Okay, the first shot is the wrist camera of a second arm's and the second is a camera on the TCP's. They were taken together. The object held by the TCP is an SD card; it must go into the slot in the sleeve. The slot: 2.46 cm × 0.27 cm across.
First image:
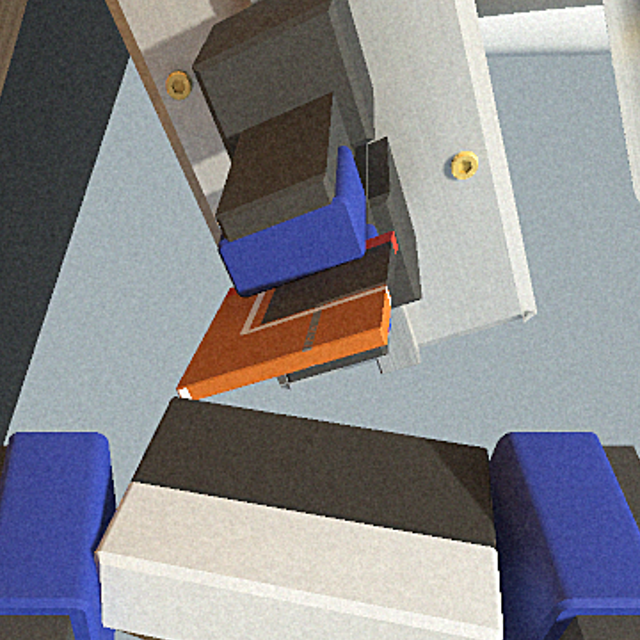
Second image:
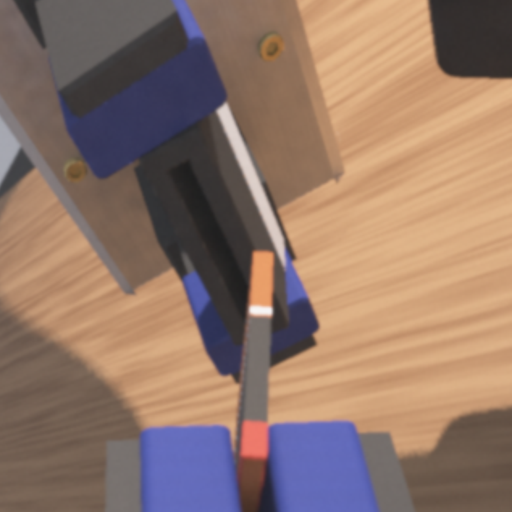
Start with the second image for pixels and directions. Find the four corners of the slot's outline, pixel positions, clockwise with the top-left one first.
[167, 171], [188, 161], [264, 320], [246, 327]
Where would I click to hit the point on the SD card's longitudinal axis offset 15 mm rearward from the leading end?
[248, 422]
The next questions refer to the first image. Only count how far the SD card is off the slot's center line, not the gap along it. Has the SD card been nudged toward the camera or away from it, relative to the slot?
Toward it
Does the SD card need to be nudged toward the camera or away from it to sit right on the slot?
Away from it
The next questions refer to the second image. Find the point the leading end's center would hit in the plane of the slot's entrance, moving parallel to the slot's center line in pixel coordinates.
[252, 285]
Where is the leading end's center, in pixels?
[252, 339]
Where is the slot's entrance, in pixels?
[219, 251]
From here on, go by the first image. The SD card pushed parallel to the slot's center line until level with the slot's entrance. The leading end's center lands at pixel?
[256, 427]
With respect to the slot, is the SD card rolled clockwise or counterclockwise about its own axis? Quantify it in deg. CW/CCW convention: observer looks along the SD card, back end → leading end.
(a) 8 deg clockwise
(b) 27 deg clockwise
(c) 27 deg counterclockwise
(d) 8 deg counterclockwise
b
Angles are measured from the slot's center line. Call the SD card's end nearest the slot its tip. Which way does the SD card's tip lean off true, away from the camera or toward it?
Toward
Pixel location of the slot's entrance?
[319, 454]
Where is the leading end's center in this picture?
[275, 368]
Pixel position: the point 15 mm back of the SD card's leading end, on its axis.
[294, 314]
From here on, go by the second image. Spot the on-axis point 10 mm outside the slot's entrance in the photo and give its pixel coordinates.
[218, 295]
